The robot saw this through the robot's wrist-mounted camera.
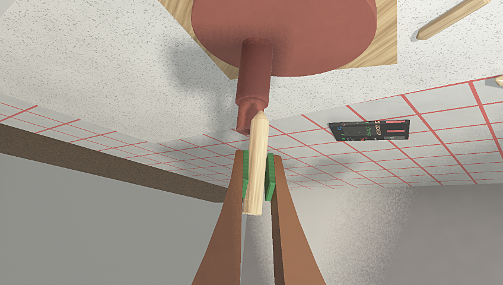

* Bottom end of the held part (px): (261, 111)
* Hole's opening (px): (248, 131)
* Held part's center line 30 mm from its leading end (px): (253, 189)
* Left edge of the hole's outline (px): (241, 130)
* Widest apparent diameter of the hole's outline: 14 px
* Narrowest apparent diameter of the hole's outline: 5 px
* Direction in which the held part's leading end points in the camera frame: [0.09, -0.95, 0.29]
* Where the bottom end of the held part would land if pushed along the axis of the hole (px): (262, 95)
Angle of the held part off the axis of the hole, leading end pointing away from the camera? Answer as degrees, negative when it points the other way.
0.0
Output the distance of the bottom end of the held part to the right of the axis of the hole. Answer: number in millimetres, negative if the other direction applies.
4.5
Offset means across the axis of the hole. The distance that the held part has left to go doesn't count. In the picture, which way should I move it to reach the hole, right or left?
left
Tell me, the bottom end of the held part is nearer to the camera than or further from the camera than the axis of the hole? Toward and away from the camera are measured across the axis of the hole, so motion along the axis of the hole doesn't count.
Nearer
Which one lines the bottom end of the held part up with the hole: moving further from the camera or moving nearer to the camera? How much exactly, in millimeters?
Further, 44.5 mm
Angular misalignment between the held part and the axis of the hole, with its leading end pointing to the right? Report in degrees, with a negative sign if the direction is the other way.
0.0
